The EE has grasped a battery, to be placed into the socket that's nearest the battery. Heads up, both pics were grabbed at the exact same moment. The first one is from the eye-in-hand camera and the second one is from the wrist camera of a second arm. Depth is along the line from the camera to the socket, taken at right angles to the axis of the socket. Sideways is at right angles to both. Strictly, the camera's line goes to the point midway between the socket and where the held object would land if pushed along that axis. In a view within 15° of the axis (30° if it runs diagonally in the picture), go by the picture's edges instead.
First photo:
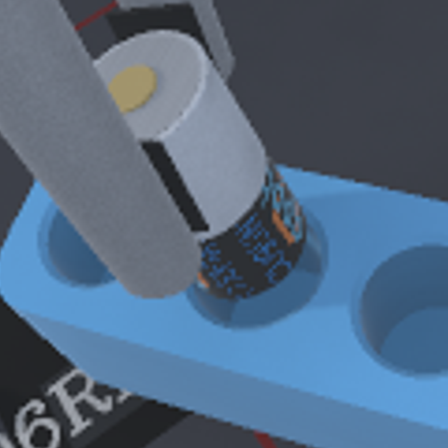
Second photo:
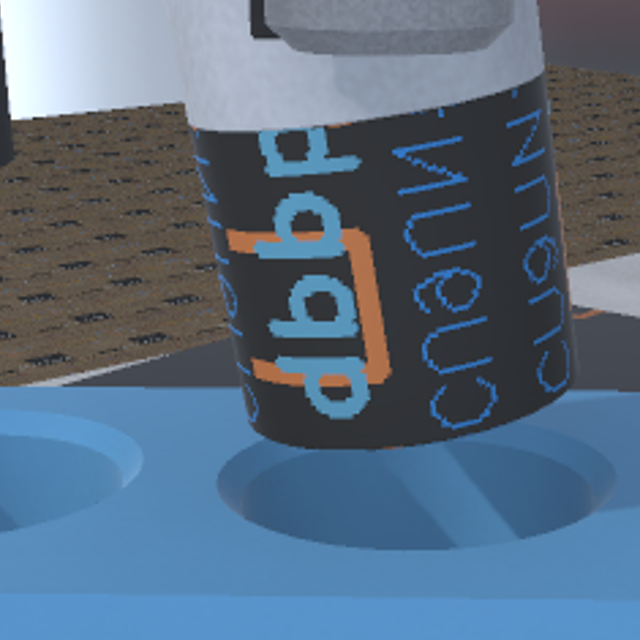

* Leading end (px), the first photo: (246, 242)
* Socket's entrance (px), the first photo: (253, 260)
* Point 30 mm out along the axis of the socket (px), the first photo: (214, 183)
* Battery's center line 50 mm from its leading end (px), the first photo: (132, 91)
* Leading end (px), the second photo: (413, 393)
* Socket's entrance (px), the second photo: (417, 474)
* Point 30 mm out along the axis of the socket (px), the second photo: (412, 81)
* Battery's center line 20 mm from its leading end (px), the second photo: (372, 134)
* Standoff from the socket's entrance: 6 mm
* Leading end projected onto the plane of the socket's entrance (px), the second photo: (414, 471)
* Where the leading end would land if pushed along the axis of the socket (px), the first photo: (253, 256)
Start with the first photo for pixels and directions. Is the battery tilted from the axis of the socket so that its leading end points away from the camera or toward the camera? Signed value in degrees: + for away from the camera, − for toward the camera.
-5
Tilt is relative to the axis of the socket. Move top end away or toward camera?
toward
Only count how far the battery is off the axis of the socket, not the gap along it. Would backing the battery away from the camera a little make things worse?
Yes
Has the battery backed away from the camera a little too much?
Yes
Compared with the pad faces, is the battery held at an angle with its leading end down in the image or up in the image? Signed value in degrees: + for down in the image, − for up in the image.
1
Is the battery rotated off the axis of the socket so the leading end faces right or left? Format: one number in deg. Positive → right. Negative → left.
6
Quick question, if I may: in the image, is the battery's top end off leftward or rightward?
It is off 6° leftward.
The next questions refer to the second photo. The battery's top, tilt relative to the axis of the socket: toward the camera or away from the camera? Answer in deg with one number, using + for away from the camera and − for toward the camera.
-1
